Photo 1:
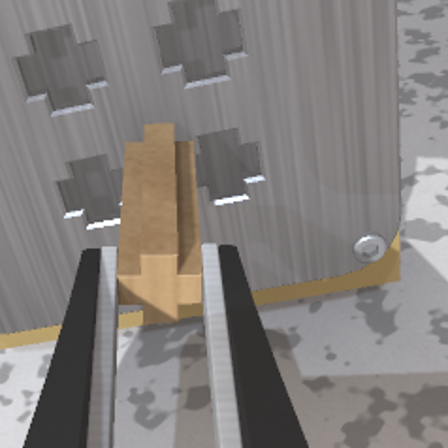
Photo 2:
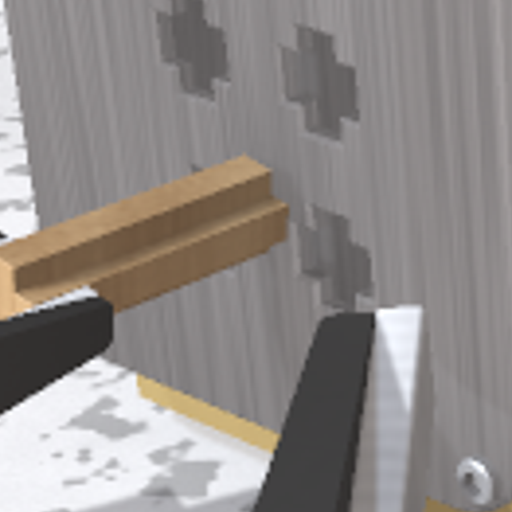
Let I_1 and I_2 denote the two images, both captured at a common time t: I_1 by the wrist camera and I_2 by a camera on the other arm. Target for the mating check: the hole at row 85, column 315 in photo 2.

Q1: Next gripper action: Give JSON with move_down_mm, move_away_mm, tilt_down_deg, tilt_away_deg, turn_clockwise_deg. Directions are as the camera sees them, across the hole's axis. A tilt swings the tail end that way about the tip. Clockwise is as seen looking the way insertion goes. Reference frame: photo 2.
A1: {"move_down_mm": -9.0, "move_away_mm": -13.9, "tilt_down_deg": 0, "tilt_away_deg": -1, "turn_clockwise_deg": -11}
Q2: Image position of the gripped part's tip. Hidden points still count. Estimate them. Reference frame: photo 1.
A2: x=159, y=154
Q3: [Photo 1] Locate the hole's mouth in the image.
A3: x=200, y=41
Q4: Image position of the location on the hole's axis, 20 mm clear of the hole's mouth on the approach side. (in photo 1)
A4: x=209, y=105
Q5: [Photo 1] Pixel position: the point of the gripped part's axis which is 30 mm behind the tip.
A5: x=160, y=276
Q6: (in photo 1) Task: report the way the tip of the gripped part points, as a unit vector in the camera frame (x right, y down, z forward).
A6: [0.00, -0.64, 0.77]
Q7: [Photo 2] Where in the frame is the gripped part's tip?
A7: x=258, y=203
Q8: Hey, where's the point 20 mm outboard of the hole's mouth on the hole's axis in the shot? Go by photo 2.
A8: x=162, y=142
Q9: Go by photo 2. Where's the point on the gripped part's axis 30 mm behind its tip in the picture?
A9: x=24, y=294
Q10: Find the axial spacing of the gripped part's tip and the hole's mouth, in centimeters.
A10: 0.19 cm
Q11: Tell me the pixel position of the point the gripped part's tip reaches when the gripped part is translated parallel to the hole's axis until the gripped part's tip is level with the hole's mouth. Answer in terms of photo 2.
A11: x=271, y=197
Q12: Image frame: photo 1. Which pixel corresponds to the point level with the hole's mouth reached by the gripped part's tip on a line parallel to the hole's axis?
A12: x=159, y=147
